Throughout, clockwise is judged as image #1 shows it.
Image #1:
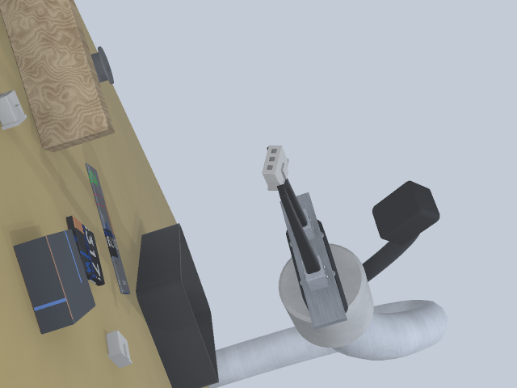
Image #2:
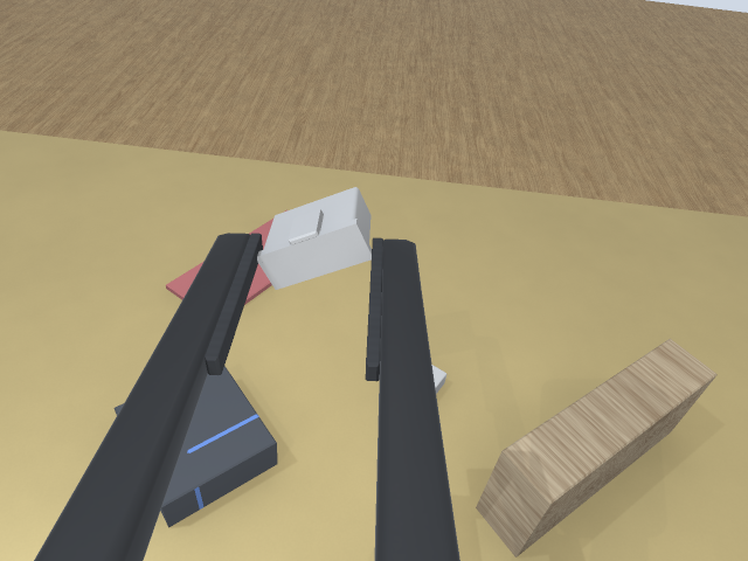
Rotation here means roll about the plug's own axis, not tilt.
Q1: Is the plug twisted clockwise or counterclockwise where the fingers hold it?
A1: clockwise
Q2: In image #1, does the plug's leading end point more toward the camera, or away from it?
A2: toward
